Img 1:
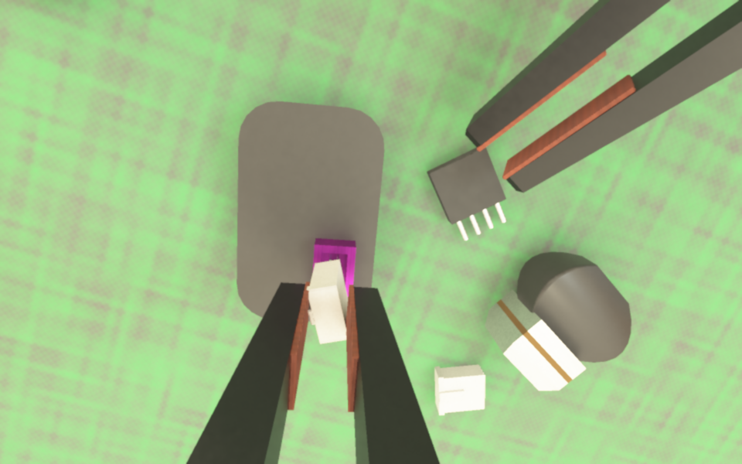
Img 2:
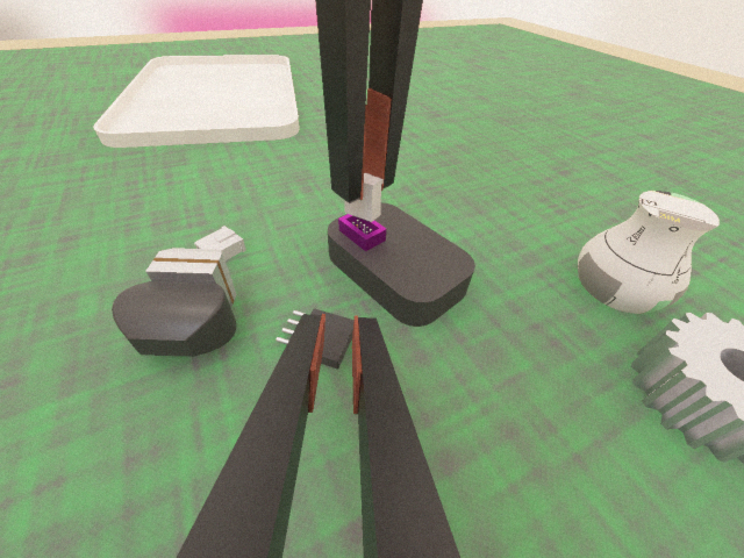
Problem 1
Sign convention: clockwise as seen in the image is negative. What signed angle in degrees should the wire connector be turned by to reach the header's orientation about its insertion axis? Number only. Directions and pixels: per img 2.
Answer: -15.1
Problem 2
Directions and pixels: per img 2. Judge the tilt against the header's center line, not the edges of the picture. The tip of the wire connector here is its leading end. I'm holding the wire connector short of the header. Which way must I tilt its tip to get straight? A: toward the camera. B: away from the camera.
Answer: B
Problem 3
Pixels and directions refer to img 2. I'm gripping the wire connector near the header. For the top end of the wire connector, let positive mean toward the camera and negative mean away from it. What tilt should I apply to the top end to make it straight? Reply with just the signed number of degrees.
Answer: 5.7
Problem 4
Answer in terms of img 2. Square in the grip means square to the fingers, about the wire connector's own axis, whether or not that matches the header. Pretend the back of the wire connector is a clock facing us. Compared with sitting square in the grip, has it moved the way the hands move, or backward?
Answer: It has moved backward, 15.2°.
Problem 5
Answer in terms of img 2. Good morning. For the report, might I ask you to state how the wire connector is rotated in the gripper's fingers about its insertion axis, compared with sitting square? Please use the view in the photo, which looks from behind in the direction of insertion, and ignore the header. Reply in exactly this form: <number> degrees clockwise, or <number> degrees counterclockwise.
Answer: 15.2 degrees counterclockwise
